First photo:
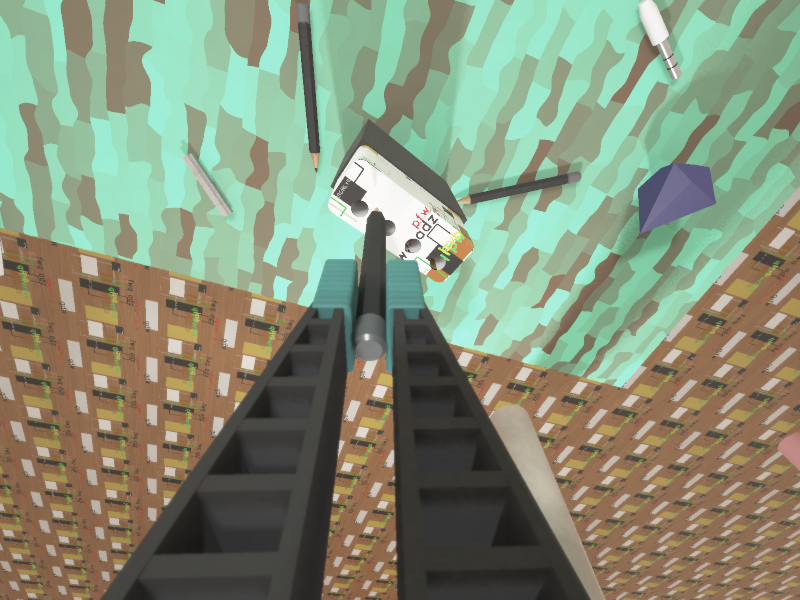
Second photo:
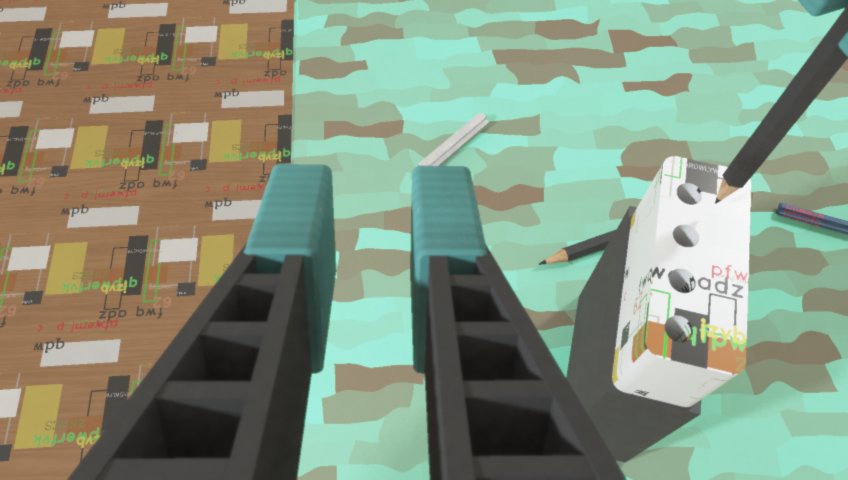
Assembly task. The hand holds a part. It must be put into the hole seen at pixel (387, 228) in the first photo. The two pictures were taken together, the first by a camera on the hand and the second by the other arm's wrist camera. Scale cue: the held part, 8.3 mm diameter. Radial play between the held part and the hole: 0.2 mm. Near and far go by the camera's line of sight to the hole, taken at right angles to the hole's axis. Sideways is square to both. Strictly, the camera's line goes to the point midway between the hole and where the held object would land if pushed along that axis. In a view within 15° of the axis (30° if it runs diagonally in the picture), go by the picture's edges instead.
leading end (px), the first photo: (376, 208)
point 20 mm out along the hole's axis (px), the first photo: (387, 243)
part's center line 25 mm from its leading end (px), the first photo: (375, 227)
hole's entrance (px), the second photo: (685, 235)
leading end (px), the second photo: (715, 202)
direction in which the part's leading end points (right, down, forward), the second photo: [-0.02, 0.47, 0.88]
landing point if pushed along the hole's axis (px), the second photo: (708, 211)
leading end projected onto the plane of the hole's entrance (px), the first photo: (377, 204)
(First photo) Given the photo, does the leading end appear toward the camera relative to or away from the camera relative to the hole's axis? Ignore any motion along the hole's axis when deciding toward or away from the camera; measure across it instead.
toward
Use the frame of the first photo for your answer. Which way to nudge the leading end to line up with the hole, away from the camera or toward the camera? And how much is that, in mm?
12.0 mm away
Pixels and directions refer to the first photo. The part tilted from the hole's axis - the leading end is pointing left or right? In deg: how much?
0°
